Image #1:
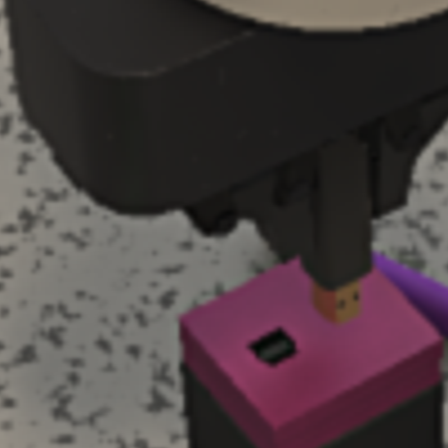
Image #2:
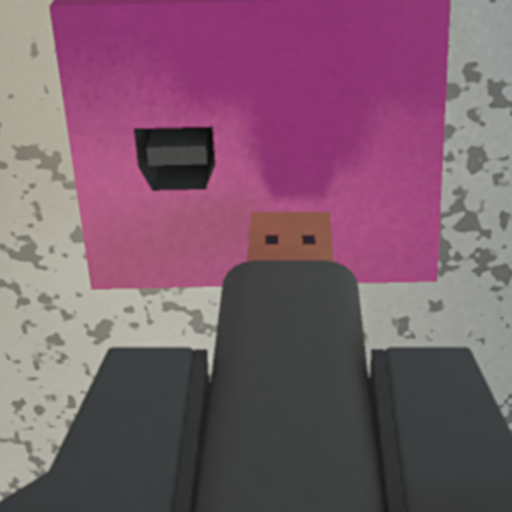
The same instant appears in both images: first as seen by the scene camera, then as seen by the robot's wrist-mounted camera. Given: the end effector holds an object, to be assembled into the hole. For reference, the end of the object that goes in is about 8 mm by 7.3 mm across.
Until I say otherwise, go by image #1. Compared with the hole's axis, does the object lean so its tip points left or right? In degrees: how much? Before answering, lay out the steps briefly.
Tip at [339, 309]
30 mm back along its center line: [332, 199]
If it were straight, that would be at [337, 203]
The difference has a component of 4.1 px left
At about 5.35 px/mm, that's 4.1 / 5.35 = 0.8 mm
Its tail end leans asin(0.8 / 30) = 2° that way, so its tip points right
=> 2° right
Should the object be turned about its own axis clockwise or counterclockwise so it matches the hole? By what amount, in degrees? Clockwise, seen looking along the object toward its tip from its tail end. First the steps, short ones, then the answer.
Across its tip, its midline runs from [322, 317] to [356, 300]
Matched to the hole, that would run from [322, 318] to [356, 300]
So it's rolled about 2° clockwise
=> 2° counterclockwise
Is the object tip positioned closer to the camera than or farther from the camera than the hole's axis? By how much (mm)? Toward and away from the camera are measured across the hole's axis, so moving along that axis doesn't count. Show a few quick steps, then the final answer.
Image #1: tip at [339, 309], hole at [274, 348]
Image #2: tip at [290, 241], hole at [176, 159]
Let g be the gap along the axis, d the offset away from image #1's camera, and s the offset to the right in image #1
s ≈ 13.2 mm
In image #1 it looks 6.9 mm out along the axis: 0.65 g + 0.76 d - 0.02 s = 6.9
In image #2 it looks 5.7 mm out along the axis: 0.5 g - 0.83 d + 0.25 s = 5.7
Solving: g = 8.5 mm, d = 2.2 mm
=> 2.2 mm farther
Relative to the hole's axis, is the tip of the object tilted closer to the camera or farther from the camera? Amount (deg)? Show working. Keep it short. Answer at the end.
Tip at [339, 309]
30 mm back along its center line: [332, 199]
If it were straight, that would be at [337, 203]
The difference has a component of 4.6 px farther from the camera
At about 3.93 px/mm, that's 4.6 / 3.93 = 1.2 mm
Its tail end leans asin(1.2 / 30) = 2° that way, so its tip points closer to the camera
=> 2° closer
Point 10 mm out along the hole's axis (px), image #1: [272, 314]
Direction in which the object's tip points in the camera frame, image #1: [0.00, 0.60, 0.80]
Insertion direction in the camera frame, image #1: [-0.02, 0.57, 0.82]
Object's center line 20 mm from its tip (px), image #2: [289, 367]
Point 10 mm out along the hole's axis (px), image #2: [165, 208]
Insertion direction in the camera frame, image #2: [0.00, -0.44, 0.90]
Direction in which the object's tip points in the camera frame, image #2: [0.00, -0.40, 0.92]
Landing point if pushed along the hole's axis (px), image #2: [290, 198]
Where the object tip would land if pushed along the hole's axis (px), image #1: [340, 337]
